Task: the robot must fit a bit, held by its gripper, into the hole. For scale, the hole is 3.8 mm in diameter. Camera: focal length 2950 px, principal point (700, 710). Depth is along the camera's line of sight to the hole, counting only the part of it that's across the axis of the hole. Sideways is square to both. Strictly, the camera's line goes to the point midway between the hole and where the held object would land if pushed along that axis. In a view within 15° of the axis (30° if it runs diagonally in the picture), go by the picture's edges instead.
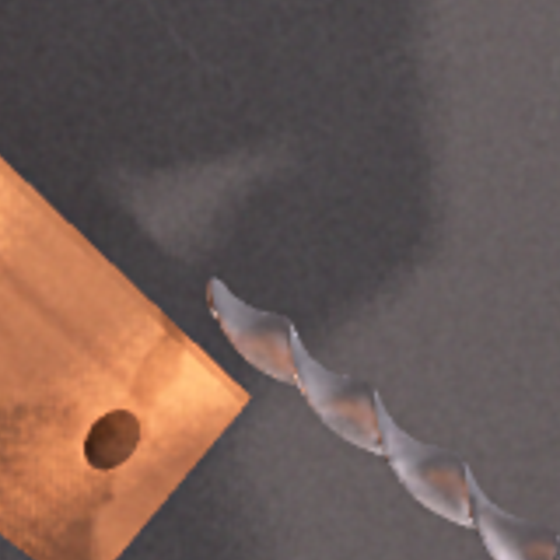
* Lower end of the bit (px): (219, 300)
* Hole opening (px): (112, 439)
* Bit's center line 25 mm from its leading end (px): (487, 516)
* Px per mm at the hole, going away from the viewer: 13.1
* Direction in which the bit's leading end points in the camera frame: [-0.63, -0.52, 0.58]
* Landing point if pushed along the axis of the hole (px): (204, 289)
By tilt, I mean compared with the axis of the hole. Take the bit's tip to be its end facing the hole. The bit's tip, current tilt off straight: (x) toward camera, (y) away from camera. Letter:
y
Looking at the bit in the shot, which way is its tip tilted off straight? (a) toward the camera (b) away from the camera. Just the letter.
b
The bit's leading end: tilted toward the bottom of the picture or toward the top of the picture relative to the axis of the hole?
Up
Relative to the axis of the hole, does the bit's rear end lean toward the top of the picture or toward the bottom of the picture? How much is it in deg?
Down, 3 deg
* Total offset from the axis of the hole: 10 mm
